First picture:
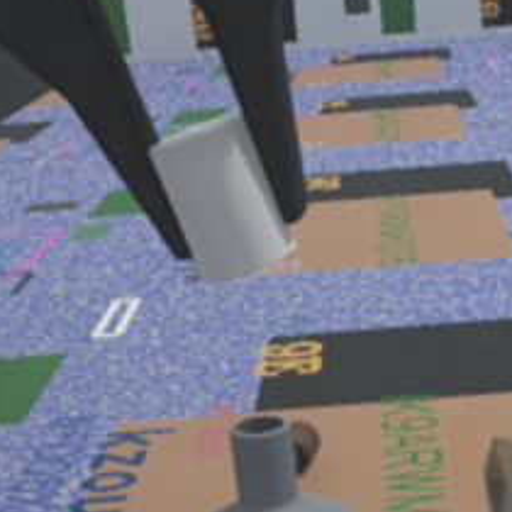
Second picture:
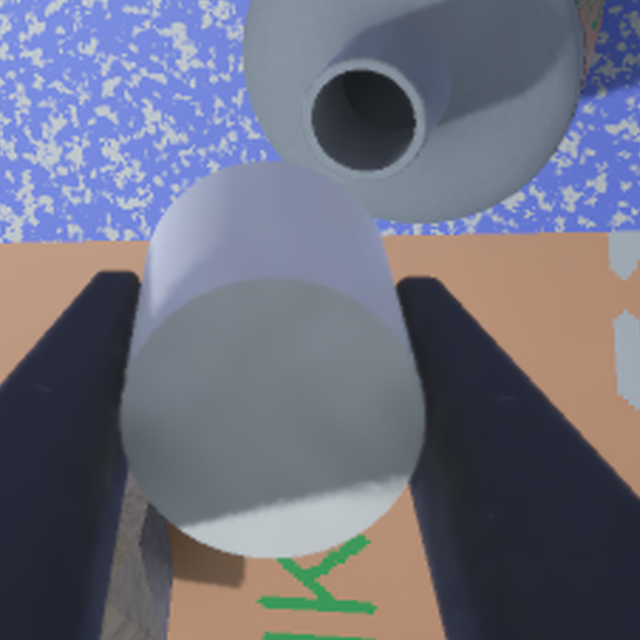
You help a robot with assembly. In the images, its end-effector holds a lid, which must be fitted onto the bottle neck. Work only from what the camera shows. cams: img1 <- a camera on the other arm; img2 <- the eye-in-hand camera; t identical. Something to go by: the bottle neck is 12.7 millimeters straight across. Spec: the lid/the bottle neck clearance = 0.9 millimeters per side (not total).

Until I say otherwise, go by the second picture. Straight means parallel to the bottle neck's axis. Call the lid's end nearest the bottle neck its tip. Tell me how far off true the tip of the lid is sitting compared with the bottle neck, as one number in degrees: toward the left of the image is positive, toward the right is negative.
15°
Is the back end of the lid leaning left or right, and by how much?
Right, 15°
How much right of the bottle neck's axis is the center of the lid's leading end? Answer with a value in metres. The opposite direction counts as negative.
-0.0013
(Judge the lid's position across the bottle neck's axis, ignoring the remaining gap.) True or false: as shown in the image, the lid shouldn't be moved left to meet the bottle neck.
True
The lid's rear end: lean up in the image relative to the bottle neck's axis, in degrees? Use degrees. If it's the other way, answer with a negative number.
1
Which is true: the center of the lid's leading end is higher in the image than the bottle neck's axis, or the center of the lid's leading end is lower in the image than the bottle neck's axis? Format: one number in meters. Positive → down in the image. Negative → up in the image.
0.0042
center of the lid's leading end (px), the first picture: x=250, y=263
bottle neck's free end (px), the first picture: x=259, y=425
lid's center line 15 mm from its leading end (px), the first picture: x=220, y=190
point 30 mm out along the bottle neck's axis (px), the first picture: x=240, y=280
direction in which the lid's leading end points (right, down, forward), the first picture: [0.33, 0.85, 0.42]
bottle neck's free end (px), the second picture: x=363, y=120
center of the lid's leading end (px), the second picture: x=266, y=276
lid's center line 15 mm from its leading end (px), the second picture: x=269, y=349
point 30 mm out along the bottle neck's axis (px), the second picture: x=289, y=219
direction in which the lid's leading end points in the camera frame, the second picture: [0.02, -0.25, 0.97]
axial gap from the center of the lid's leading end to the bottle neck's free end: 0.0322 m
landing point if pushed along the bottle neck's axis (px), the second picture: x=348, y=160
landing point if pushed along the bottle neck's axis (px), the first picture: x=269, y=417
